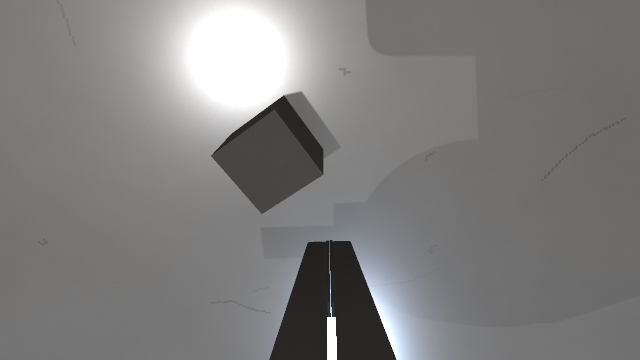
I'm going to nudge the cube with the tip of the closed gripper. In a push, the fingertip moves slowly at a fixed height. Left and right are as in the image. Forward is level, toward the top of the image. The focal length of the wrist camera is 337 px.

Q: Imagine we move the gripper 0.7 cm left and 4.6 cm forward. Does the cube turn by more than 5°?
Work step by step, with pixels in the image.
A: The push goes from (329, 247) to (308, 126).
In the image, it goes mostly up.
The center of mass is at (273, 152). Projected to the push's height, it's at (275, 146).
The push's line passes right of the center of mass.
Pushing up, right of the center of mass, turns it counterclockwise.
Answer: Yes
